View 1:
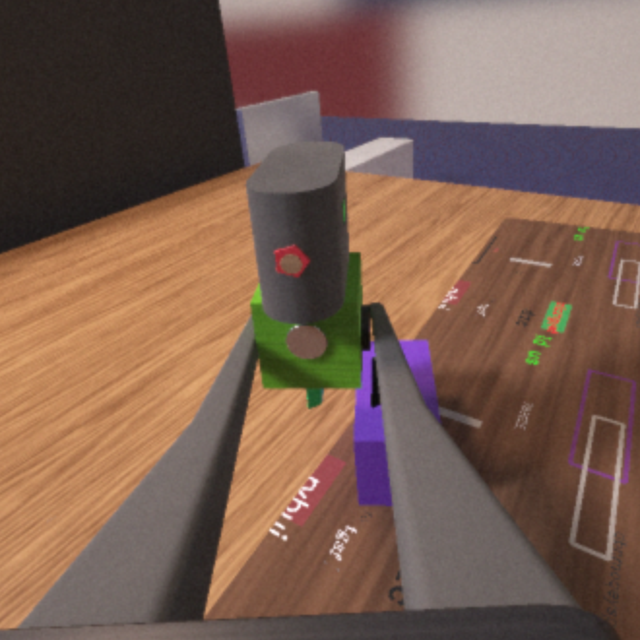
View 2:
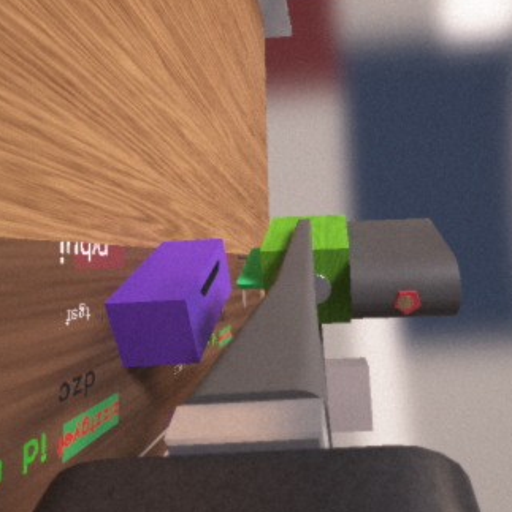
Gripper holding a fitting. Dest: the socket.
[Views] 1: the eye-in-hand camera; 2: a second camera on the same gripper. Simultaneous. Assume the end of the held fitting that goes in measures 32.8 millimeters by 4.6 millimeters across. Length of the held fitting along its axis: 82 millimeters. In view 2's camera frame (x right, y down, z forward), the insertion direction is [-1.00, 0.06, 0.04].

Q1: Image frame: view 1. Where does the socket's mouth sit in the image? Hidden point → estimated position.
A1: (377, 380)
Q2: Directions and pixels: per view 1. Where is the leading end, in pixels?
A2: (319, 379)
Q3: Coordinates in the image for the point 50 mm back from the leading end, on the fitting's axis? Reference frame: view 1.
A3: (308, 258)
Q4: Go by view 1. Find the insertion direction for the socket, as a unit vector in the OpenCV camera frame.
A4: [0.08, 0.91, 0.42]
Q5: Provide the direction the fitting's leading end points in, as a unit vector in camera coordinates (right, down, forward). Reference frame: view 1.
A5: [0.06, 0.90, 0.42]
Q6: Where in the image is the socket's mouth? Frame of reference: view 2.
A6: (211, 278)
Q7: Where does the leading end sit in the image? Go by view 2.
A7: (245, 268)
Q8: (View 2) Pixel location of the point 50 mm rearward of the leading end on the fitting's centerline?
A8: (363, 264)
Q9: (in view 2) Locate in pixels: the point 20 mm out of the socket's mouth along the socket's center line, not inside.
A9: (249, 276)
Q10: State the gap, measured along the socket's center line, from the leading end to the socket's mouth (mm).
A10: 27 mm
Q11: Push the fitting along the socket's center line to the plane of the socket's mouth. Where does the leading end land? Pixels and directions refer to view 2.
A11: (183, 272)
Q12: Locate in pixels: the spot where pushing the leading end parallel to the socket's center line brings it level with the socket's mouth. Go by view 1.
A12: (325, 433)
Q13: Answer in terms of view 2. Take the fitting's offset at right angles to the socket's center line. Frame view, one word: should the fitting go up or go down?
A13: down
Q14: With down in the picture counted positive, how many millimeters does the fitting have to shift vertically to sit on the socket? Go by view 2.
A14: 4 mm
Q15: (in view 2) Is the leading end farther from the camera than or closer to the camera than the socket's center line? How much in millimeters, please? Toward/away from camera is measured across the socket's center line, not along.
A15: Closer, 37 mm
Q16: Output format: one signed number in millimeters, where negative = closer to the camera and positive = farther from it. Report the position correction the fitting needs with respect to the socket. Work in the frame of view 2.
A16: 37
